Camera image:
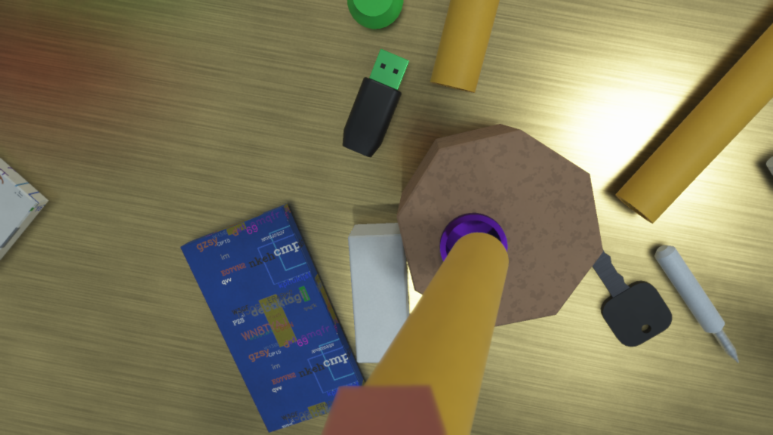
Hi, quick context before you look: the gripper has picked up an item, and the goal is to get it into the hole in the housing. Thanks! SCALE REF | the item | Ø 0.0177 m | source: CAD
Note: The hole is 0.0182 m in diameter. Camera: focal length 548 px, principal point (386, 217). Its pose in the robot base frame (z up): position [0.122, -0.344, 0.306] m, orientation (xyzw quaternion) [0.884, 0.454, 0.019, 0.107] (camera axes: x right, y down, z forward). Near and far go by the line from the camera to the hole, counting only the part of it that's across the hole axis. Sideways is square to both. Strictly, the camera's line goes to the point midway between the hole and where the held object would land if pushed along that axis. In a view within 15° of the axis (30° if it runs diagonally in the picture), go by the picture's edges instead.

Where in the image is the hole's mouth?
(473, 247)
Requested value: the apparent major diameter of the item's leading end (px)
59
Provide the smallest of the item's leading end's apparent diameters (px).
55
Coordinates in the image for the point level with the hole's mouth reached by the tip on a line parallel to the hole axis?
(475, 249)
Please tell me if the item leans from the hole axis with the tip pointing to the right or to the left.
Right
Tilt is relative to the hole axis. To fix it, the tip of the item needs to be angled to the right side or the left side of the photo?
It needs to be angled to the left side.
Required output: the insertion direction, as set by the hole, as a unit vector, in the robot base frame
[0.00, 0.00, -1.00]
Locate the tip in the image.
(478, 260)
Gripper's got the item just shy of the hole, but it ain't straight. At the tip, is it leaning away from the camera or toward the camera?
Away
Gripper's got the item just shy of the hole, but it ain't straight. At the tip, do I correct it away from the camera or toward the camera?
Toward
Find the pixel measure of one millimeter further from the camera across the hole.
3.0
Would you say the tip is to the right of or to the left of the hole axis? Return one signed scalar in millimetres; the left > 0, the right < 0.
0
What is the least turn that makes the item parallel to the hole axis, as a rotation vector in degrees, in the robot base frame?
[-10, 7, 0]
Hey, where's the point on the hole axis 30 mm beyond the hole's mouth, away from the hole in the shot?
(483, 276)
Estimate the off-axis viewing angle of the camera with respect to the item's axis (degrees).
17
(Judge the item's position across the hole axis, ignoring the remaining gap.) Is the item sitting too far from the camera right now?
Yes
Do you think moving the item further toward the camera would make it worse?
No
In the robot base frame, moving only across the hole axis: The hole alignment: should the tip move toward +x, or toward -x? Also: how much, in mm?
1 mm -x
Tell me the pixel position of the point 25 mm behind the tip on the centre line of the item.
(467, 286)
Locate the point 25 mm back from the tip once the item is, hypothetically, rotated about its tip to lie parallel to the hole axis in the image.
(488, 288)
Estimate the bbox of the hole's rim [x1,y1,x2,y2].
[445, 220, 501, 274]
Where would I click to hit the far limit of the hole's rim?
(482, 272)
